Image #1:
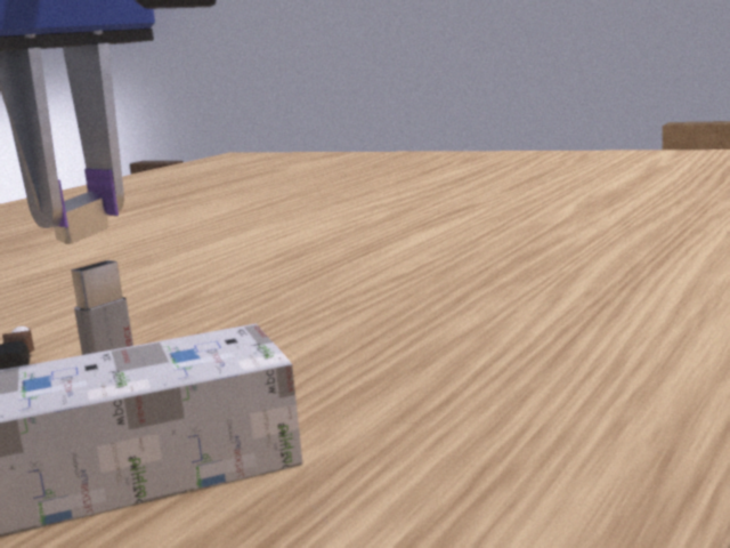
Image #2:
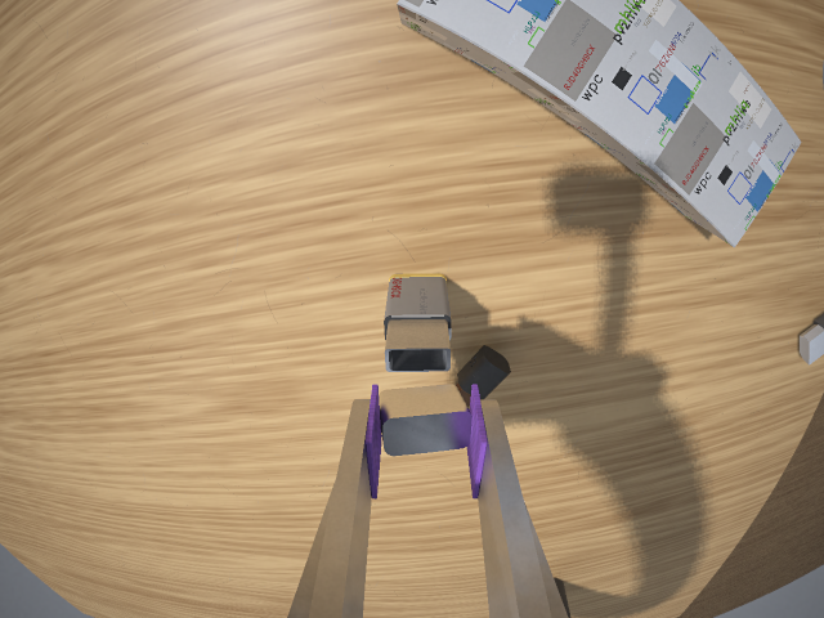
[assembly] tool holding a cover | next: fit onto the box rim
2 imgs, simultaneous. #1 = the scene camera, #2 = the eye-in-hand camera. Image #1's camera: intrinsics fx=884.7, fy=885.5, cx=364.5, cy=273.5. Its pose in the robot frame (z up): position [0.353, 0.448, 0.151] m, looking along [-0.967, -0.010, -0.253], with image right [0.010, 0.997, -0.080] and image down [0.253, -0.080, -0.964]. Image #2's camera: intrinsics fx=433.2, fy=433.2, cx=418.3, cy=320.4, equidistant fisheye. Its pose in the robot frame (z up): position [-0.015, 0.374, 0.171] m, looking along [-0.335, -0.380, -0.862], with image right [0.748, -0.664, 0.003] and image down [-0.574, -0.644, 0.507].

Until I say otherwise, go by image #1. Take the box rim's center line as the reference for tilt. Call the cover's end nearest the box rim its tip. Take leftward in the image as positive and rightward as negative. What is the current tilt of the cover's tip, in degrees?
-2°
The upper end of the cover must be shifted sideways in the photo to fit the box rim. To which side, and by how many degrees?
Right, 2°
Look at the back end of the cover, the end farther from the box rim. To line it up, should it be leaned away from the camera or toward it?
Away
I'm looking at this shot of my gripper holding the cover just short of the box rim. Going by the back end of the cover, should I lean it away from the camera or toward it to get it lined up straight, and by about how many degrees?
Away from the camera, 14°
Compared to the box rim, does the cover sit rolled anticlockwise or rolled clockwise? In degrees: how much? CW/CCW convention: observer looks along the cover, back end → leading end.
Clockwise, 1°
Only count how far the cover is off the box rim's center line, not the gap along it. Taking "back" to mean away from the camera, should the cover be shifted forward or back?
forward
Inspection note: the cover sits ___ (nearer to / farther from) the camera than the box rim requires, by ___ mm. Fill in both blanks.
Farther from, 4.3 mm
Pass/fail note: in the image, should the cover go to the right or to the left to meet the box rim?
To the right
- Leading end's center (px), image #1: x=83, y=232
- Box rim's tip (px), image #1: x=94, y=265
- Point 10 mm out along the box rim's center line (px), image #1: x=91, y=245
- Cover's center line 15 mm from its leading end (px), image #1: x=77, y=205
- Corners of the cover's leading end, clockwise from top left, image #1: x=53, y=238, x=96, y=220, x=111, y=227, x=68, y=245
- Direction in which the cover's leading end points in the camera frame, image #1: [0.04, 0.87, 0.49]
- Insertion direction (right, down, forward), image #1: [0.08, 0.96, 0.25]
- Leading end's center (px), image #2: x=418, y=404
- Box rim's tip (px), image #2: x=417, y=360
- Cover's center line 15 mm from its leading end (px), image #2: x=427, y=431
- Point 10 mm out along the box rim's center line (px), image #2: x=417, y=379
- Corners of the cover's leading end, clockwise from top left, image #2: x=377, y=389, x=458, y=382, x=457, y=417, x=379, y=425
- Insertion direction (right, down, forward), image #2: [0.00, -0.51, 0.86]
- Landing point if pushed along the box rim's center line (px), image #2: x=418, y=372
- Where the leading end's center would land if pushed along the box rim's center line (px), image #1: x=88, y=264
